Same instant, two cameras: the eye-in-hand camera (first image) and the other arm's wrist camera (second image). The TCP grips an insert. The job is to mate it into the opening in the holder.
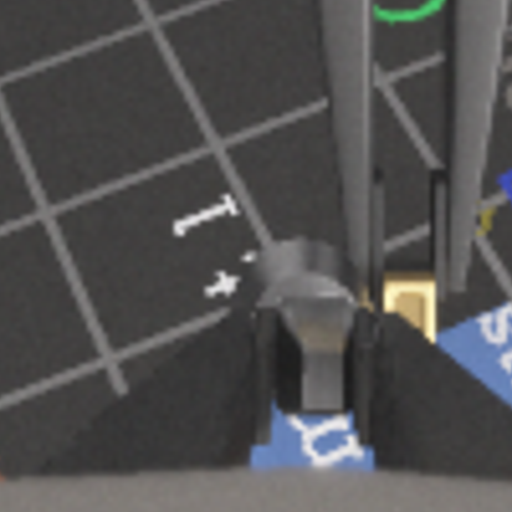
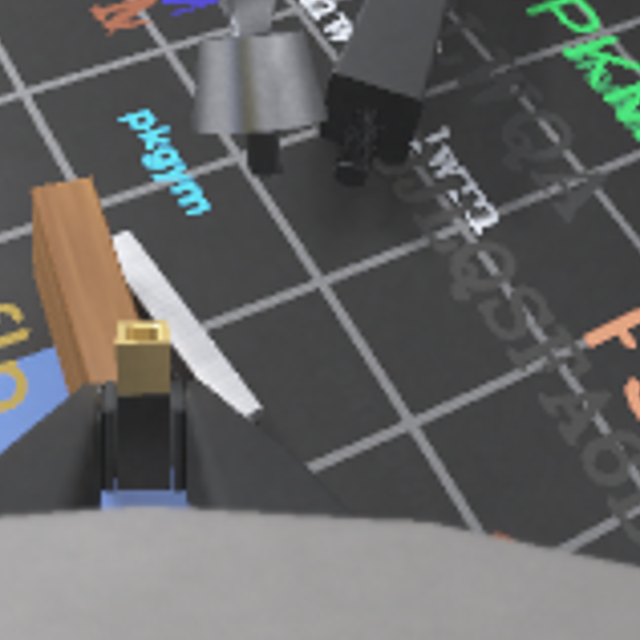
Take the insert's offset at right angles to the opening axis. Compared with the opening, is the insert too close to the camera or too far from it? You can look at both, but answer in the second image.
Too close
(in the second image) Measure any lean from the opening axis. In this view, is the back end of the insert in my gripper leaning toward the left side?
Yes
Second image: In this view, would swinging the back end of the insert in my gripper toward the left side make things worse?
Yes
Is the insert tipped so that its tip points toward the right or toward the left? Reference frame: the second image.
Its tip points toward the right.
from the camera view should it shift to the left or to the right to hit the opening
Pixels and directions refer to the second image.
to the left
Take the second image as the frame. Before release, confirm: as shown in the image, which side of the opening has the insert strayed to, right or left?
Right
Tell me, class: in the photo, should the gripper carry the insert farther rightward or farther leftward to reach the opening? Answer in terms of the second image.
It should carry it farther leftward.
